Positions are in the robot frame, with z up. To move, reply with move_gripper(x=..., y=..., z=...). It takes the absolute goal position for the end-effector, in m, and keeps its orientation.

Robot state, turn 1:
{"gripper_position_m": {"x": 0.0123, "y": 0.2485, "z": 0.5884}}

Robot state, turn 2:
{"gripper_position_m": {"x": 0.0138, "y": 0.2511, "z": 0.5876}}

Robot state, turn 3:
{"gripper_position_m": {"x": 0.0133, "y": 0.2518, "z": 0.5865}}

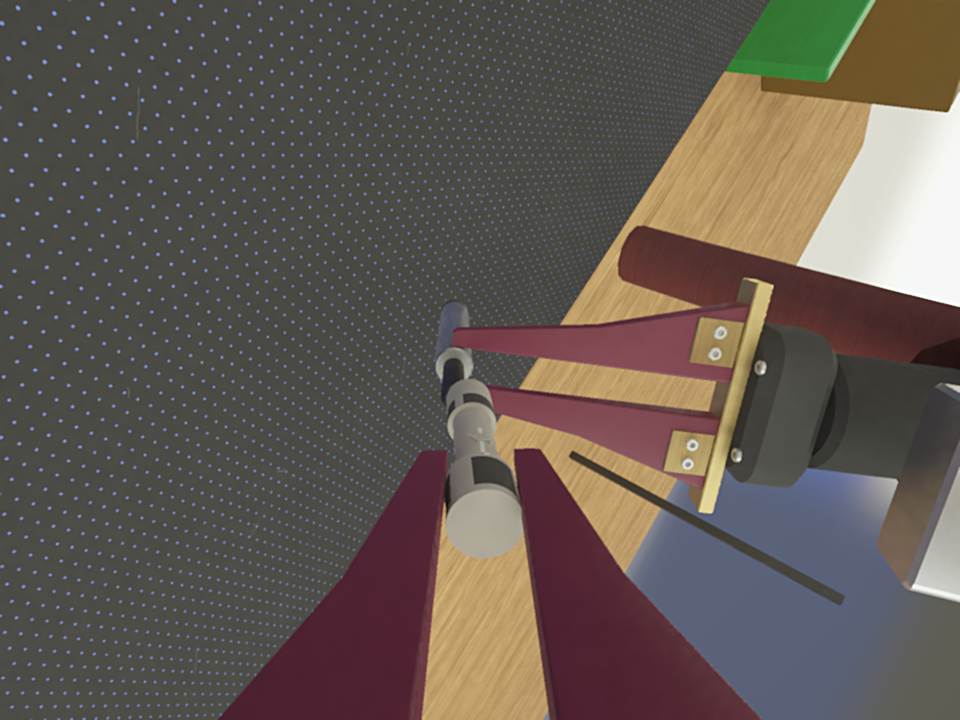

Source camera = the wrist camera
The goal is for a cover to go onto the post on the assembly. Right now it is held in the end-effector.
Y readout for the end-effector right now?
0.2518

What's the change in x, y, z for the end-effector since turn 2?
{"x": -0.0005, "y": 0.0007, "z": -0.0011}
